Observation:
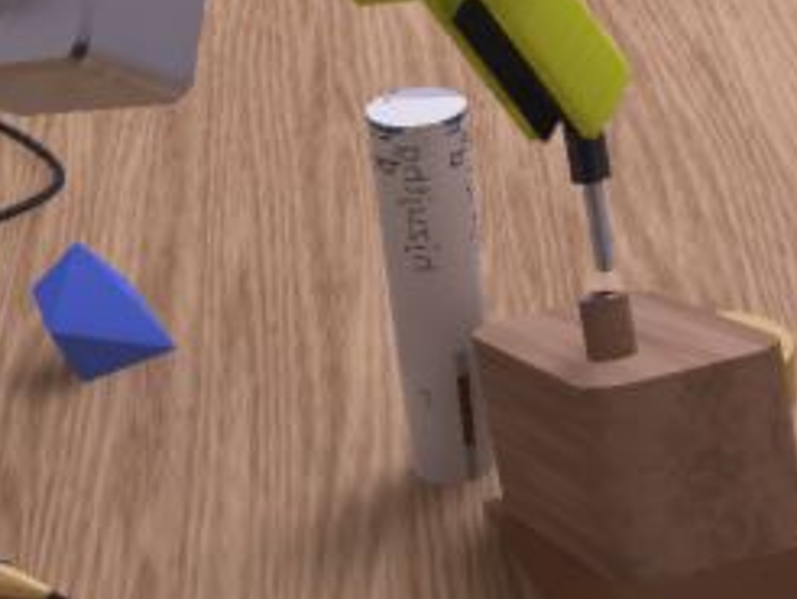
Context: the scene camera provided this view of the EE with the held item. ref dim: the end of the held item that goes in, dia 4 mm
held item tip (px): (606, 270)
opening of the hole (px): (602, 294)
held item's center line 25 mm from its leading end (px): (585, 143)
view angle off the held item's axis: 79 deg
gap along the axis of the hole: 5.1 mm
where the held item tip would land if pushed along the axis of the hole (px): (610, 295)
